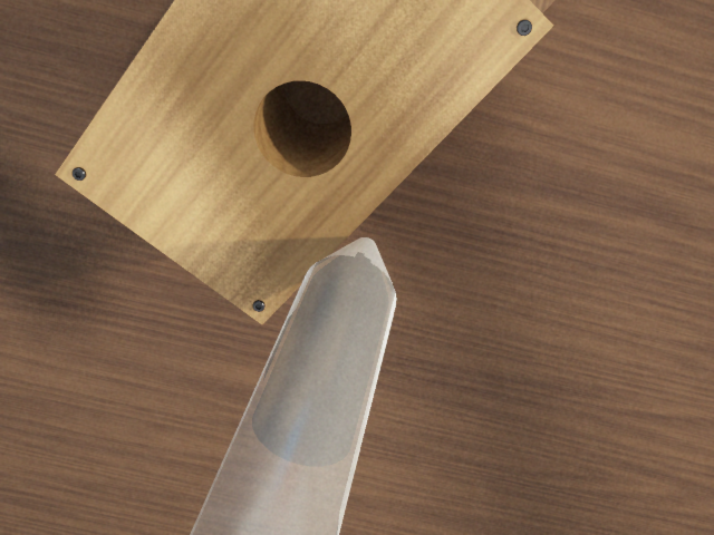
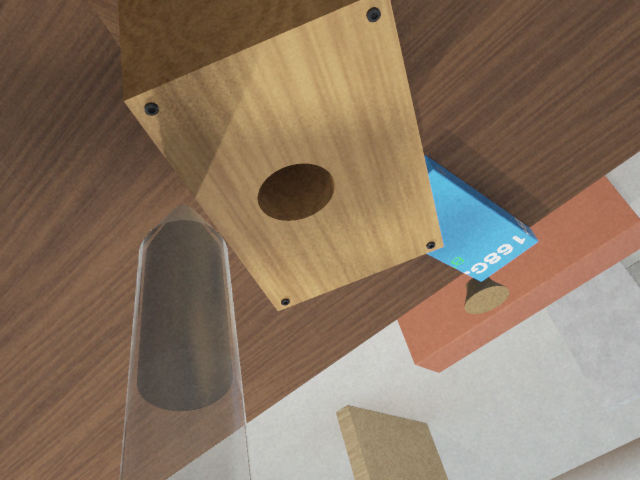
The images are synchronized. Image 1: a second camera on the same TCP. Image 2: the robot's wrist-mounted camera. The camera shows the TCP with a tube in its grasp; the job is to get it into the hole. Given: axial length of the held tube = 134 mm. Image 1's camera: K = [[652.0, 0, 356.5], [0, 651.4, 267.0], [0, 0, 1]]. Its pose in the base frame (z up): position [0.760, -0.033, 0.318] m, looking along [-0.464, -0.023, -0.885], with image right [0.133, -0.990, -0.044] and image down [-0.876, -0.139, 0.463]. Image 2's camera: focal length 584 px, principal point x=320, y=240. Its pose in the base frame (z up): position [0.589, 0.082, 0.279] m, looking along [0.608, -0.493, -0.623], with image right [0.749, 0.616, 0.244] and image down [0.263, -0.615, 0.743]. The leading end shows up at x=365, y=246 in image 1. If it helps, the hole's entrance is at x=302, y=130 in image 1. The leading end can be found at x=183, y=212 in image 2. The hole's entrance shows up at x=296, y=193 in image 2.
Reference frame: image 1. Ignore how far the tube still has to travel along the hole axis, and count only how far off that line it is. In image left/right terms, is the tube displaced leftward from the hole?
No
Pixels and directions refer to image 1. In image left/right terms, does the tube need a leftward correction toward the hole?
Yes
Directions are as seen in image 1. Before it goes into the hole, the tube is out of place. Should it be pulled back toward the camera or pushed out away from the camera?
Pulled back
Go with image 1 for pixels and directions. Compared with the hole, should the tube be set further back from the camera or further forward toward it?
Further forward
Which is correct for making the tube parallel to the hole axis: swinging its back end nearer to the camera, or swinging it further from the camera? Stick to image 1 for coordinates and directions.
nearer
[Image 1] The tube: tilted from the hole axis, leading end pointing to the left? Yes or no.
no
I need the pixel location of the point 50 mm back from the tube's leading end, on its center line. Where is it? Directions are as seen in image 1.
x=327, y=358
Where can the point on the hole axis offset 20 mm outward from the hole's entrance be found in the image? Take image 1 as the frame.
x=293, y=151
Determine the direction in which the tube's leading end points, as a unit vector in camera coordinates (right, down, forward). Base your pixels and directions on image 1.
[0.20, -0.59, 0.78]
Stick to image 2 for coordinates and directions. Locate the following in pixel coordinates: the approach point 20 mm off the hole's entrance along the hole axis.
x=309, y=234
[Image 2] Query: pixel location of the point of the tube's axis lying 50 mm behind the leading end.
x=184, y=313
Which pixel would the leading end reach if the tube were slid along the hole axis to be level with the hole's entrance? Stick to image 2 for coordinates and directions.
x=182, y=207
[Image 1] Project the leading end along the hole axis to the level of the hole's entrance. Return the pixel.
x=365, y=243
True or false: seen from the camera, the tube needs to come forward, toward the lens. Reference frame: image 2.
False
